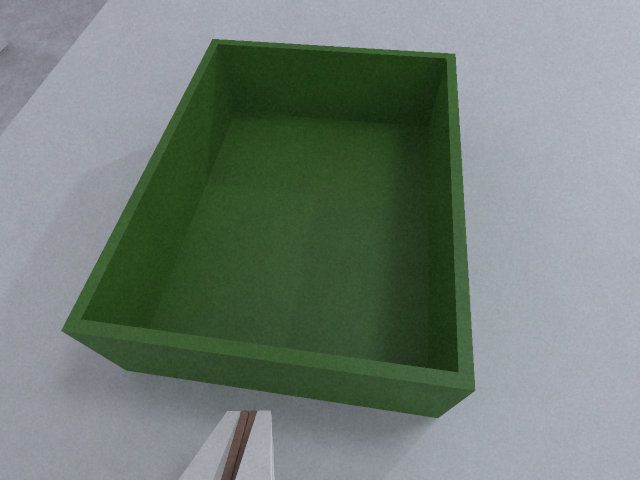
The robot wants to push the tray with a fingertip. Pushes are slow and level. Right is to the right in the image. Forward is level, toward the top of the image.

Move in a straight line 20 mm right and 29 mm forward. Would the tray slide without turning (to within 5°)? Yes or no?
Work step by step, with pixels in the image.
The push goes from [251, 433] to [324, 331].
In the image, it goes mostly up.
The center of mass is at [307, 206]. Projected to the push's height, it's at [305, 185].
The push's line passes right of the center of mass.
Pushing up, right of the center of mass, turns it counterclockwise.
Answer: No

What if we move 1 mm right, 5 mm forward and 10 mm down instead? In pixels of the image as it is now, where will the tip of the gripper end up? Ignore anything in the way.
[261, 418]

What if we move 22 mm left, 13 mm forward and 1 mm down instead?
[183, 385]

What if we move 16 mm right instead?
[310, 433]
